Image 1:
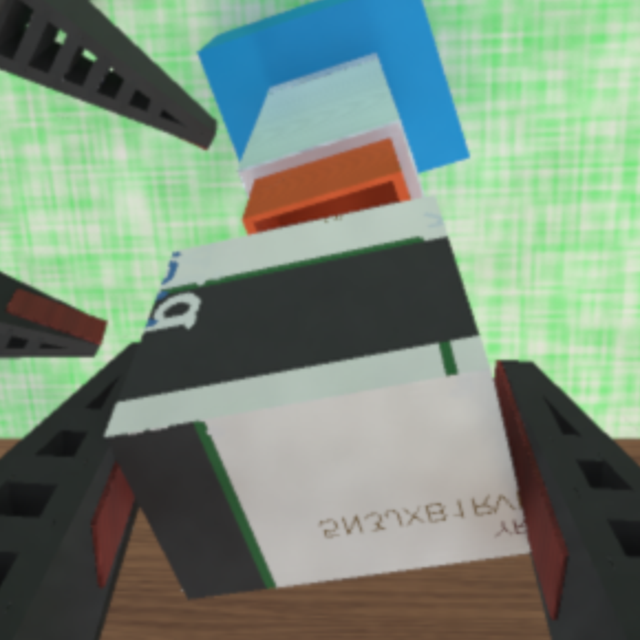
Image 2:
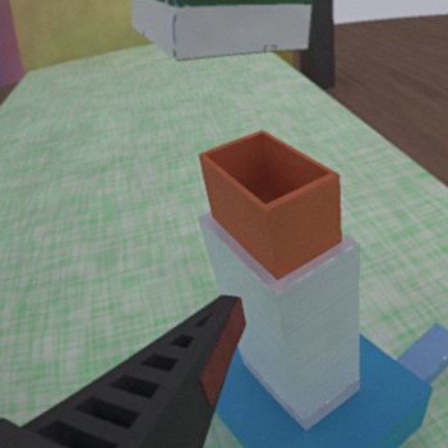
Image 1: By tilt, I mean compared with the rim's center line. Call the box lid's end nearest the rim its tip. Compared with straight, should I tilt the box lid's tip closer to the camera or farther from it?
Farther from the camera.
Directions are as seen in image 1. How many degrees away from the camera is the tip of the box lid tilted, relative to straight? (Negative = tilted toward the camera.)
-7°
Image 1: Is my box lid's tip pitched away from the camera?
No.
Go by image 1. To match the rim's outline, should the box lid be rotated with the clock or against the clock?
against
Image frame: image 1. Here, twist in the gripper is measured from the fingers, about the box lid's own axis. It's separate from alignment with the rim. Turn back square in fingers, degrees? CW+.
+16°
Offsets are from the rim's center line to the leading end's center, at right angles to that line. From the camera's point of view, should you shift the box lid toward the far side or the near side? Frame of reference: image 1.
The far side
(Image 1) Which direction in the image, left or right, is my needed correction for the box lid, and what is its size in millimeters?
Right, 2.4 mm
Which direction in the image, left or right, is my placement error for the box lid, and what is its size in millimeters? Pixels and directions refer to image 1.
Left, 2.4 mm
